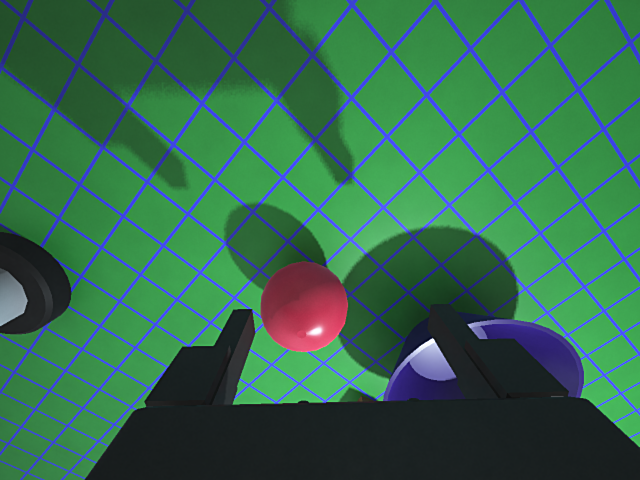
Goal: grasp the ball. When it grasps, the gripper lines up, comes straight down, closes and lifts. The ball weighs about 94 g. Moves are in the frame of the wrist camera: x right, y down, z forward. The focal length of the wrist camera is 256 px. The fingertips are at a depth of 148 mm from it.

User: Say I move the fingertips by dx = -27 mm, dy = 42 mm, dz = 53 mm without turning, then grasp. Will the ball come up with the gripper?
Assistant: No

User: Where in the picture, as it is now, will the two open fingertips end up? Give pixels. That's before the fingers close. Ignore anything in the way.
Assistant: (238, 351) and (365, 348)
